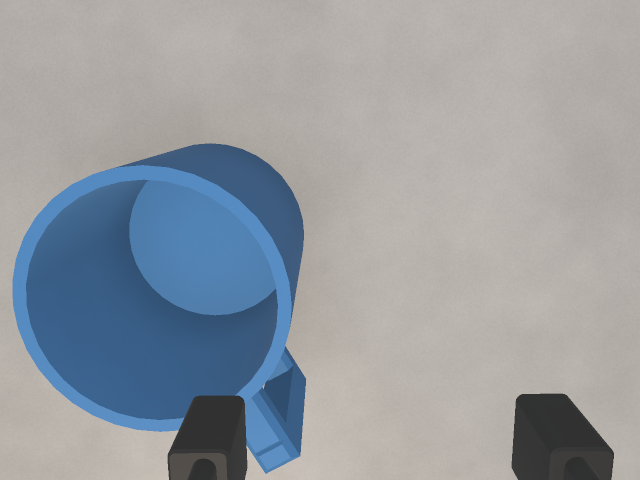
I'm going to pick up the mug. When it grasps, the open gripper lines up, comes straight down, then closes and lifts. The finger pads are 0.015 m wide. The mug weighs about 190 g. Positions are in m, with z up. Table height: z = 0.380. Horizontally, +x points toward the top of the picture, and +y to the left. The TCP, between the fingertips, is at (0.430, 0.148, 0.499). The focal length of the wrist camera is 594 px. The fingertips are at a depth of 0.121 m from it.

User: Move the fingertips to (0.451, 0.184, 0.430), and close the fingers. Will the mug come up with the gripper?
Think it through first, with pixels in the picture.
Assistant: Open fingertips: (156, 252) and (330, 250)
Their height above the table: 0.050 m
Way in: clear.
The fingers overlap it by 0.035 m from their tips.
Width at the pads: 0.006 m
Once gripped, the pads press on it about 10° from head-on.
Weight: about 190 g
Center of mass: (203, 273), 0.032 m horizontally from the middle of where it's gripped
The pads can hold that.
Answer: Yes.
